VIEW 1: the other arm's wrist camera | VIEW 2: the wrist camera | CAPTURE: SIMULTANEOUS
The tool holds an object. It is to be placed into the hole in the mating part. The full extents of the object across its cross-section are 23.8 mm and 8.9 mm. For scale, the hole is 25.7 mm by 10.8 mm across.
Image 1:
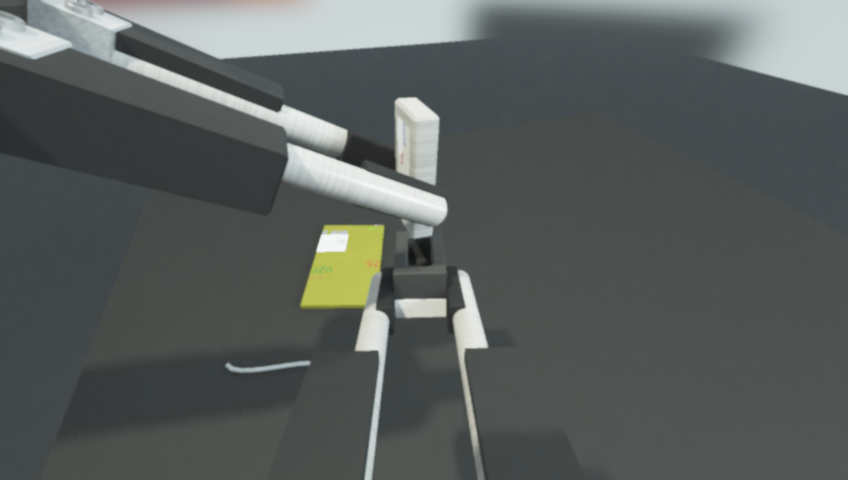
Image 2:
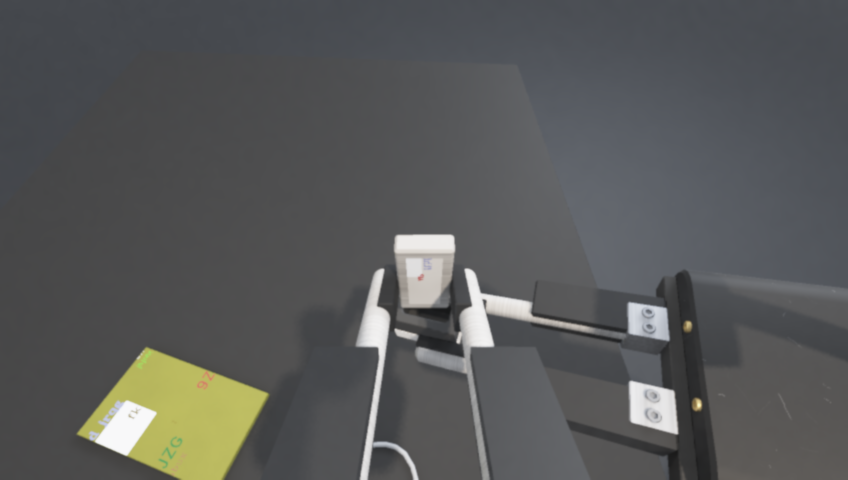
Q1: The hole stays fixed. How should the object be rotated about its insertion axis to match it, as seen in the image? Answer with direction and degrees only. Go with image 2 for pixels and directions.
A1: clockwise 18 degrees
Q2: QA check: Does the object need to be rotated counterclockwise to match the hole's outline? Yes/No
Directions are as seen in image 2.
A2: No
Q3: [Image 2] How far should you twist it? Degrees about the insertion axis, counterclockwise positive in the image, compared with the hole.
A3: -18
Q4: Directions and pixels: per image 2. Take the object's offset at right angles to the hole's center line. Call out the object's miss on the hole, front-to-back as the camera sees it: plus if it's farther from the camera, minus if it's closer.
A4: -2.6 mm
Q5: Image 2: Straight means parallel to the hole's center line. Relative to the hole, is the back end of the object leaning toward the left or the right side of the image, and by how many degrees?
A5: Toward the right side, 7 degrees
